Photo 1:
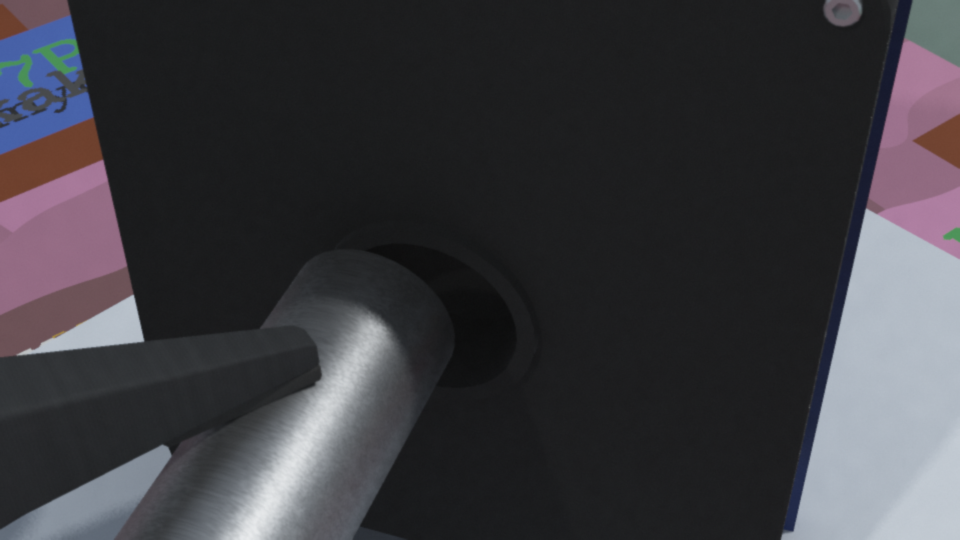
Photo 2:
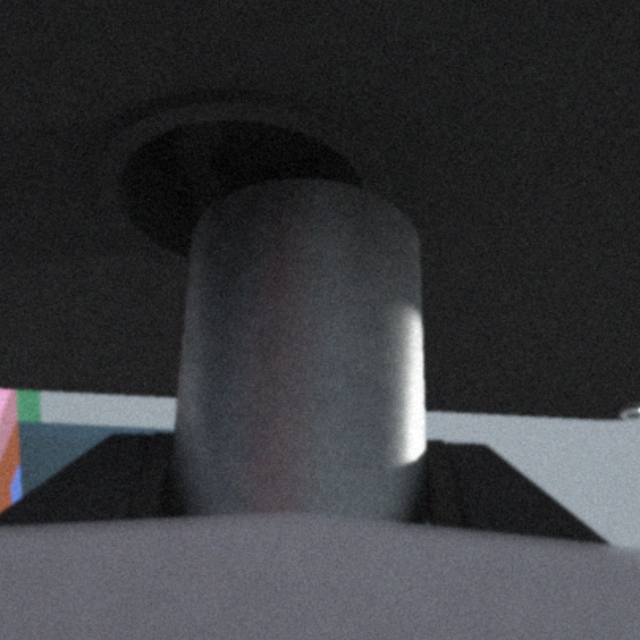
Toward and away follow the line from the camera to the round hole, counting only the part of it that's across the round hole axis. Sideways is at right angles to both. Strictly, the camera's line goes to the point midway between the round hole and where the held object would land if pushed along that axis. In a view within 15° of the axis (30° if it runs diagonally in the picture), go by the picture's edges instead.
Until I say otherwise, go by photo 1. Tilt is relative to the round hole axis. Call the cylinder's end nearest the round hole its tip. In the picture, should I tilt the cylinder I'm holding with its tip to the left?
Yes
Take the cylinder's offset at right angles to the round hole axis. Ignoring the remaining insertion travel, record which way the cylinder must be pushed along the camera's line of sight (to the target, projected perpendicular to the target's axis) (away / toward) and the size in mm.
Away, 5 mm
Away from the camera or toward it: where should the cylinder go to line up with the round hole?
Away from it
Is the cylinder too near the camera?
Yes
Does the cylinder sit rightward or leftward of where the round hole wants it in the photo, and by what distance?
Leftward, 7 mm
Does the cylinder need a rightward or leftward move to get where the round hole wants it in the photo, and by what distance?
Rightward, 7 mm
